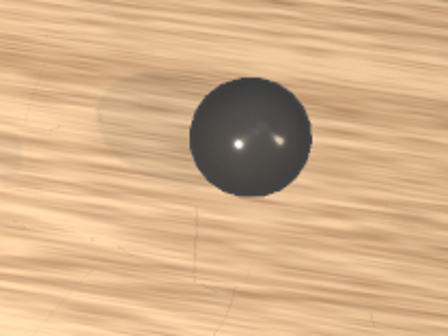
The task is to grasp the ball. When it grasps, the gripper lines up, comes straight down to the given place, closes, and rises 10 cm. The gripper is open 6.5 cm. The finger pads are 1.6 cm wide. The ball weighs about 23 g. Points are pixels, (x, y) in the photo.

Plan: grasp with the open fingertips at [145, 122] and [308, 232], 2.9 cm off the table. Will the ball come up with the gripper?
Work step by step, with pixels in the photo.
Way in: clear.
The fingers overlap it by 1.0 cm from their tips.
They meet a corner or a slope.
That's too steep for friction to hold.
Answer: No.
